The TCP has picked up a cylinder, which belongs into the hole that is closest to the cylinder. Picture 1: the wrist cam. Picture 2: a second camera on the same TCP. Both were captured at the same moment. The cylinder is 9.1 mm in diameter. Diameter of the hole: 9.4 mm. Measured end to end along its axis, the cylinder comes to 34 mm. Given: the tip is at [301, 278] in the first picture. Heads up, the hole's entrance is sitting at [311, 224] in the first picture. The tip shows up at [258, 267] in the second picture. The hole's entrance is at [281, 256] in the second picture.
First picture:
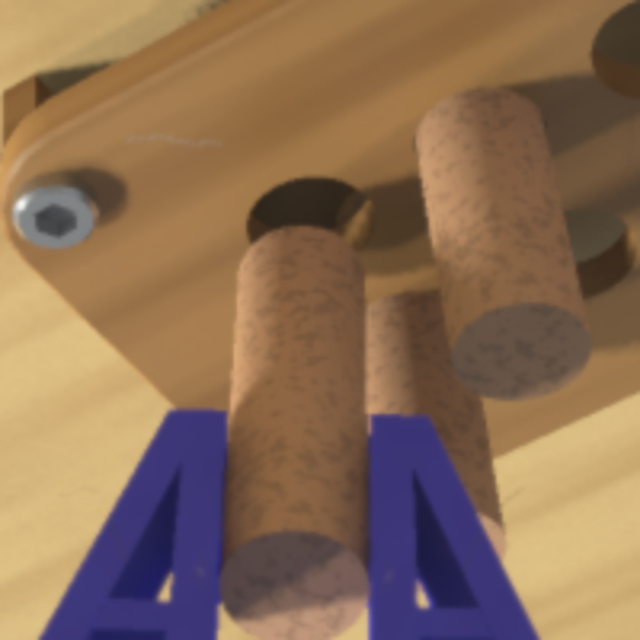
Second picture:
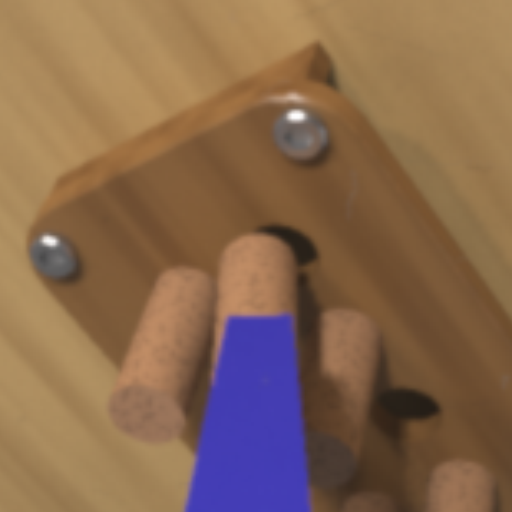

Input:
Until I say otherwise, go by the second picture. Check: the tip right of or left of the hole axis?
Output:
Left

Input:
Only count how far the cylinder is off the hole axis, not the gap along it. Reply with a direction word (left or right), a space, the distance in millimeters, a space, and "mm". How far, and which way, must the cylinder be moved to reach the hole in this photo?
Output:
right 2.2 mm
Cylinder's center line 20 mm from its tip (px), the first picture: [297, 446]

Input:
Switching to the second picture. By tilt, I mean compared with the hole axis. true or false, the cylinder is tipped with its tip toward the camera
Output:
false

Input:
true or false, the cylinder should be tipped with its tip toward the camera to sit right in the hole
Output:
true
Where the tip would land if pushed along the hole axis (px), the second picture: [264, 249]
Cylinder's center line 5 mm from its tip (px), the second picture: [257, 291]
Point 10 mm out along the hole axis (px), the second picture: [264, 309]

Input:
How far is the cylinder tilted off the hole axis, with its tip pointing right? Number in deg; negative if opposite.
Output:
-8.9

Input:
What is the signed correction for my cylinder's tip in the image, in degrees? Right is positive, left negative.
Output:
8.9°
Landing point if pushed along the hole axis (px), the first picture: [298, 245]

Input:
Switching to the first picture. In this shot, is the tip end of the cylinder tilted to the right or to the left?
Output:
It's tilted to the right.

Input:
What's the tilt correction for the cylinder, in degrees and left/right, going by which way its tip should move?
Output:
4.0° left

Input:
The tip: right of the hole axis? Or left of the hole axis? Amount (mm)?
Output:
1.1 mm left
